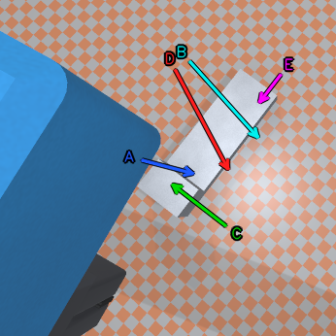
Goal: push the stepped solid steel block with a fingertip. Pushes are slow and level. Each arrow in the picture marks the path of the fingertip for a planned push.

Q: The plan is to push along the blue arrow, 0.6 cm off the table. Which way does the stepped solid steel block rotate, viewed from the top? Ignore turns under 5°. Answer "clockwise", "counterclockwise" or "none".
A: counterclockwise
